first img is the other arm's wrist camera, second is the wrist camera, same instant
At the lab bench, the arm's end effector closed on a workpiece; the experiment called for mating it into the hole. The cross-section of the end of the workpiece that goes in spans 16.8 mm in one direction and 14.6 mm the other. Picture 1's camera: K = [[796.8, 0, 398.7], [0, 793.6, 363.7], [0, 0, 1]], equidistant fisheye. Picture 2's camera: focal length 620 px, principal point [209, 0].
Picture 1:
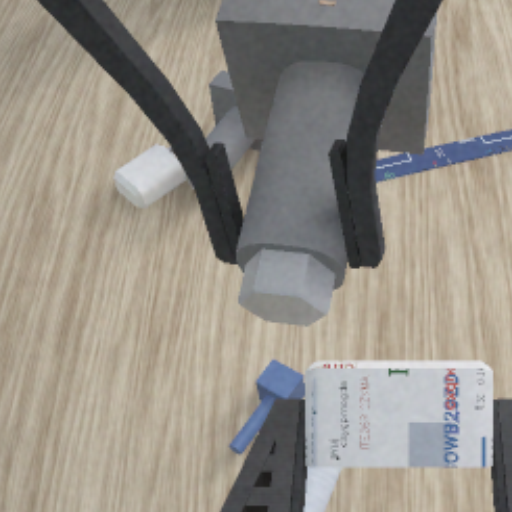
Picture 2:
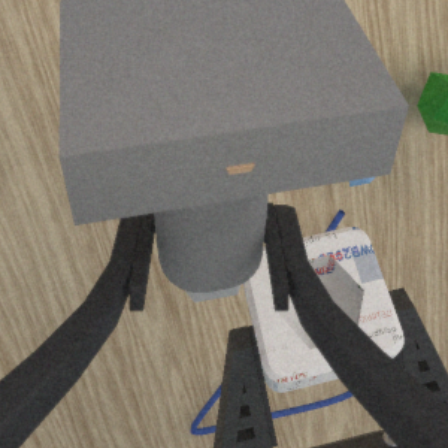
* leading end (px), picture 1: [282, 310]
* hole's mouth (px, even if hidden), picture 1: [399, 366]
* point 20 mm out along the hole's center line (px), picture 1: [399, 248]
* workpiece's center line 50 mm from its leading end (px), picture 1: [328, 88]
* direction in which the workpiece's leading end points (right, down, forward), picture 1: [-0.13, 0.94, -0.32]
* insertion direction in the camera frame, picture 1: [0.00, 1.00, -0.08]
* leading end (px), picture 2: [209, 265]
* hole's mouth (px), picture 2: [320, 300]
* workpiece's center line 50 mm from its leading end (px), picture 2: [209, 84]
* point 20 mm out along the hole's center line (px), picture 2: [327, 273]
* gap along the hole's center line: 11 mm
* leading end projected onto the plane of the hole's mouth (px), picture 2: [213, 279]
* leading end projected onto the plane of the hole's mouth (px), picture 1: [281, 370]
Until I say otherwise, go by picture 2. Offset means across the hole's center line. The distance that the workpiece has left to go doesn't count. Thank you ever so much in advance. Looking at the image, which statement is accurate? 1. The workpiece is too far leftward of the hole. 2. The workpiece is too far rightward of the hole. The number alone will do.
1
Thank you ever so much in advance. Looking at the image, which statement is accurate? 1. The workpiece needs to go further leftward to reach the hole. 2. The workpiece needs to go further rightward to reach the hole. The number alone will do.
2
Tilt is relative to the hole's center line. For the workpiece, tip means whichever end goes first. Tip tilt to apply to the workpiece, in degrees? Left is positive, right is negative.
-4°
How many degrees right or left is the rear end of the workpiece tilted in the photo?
4° right.
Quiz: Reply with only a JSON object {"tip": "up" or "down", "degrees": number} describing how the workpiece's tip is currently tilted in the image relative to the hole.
{"tip": "down", "degrees": 15}
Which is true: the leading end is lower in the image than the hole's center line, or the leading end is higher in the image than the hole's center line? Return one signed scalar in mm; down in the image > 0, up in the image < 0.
-4
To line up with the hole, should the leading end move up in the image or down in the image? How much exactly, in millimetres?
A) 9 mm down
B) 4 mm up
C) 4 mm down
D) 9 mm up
C
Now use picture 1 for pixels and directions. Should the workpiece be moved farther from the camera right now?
No
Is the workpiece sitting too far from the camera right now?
Yes
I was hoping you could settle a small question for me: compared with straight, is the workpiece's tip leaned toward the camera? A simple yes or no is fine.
Yes
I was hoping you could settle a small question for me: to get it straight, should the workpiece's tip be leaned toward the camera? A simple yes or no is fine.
No
